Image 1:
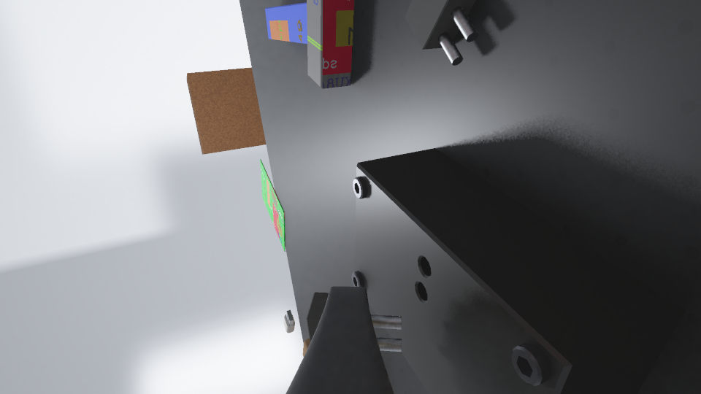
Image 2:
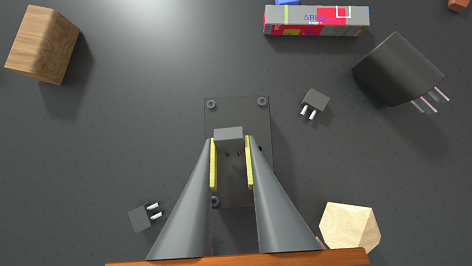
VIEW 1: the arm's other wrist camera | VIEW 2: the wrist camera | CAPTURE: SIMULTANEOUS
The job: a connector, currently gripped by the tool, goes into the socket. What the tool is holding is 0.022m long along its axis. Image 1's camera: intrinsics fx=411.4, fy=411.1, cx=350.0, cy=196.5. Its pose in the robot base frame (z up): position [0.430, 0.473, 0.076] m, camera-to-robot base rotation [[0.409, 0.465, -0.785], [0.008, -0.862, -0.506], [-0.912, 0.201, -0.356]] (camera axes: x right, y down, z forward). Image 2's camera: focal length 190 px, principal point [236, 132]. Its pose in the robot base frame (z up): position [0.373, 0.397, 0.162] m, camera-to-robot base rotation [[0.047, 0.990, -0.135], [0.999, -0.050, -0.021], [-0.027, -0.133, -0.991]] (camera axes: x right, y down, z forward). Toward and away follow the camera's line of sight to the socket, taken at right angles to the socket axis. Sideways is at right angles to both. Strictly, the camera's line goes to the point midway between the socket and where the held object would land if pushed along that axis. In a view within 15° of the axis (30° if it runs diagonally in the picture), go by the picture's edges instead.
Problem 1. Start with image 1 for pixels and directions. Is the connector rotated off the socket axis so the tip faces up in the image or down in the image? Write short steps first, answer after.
Tip at [401, 334]
20 mm back along its center line: [322, 329]
If it were straight, that would be at [326, 361]
The difference has a component of 30.9 px up in the image
At about 4.3 px/mm, that's 30.9 / 4.3 = 7.2 mm
Its back end leans asin(7.2 / 20) = 21° that way, so its tip points down in the image
=> down

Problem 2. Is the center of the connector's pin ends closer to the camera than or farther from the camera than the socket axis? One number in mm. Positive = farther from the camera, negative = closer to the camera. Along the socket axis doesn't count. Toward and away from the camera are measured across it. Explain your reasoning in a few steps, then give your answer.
Tip at [401, 334], socket at [422, 279]
Gap along the axis ≈ 6.3 mm
Pushed straight in, it lands at [422, 326]
Its miss has a component of 16.0 px farther from the camera
Scale that way ≈ 1.79 px/mm
Offset = 16.0 / 1.79 = 8.9 mm
=> 8.9

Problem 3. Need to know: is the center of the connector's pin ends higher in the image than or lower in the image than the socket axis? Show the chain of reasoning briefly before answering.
Tip at [401, 334], socket at [422, 279]
Gap along the axis ≈ 6.3 mm
Pushed straight in, it lands at [422, 326]
Its miss has a component of 44.1 px down in the image
Scale that way ≈ 4.2 px/mm
Offset = 44.1 / 4.2 = 10.5 mm
=> lower

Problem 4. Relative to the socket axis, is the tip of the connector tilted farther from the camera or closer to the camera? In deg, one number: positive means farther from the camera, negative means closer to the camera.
-25

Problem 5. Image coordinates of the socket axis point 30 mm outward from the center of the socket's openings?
[305, 317]

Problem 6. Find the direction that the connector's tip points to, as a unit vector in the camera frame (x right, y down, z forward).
[0.99, 0.01, -0.15]

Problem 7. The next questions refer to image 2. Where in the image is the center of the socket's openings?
[252, 150]

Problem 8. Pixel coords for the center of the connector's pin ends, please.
[233, 154]

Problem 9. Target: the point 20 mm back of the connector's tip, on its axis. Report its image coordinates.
[228, 135]

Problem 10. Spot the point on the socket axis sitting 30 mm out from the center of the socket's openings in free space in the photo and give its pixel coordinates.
[256, 147]

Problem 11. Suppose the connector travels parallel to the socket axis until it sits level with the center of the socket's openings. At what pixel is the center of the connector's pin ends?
[233, 154]

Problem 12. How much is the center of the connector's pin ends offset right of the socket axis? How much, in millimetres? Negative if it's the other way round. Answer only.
-13.4
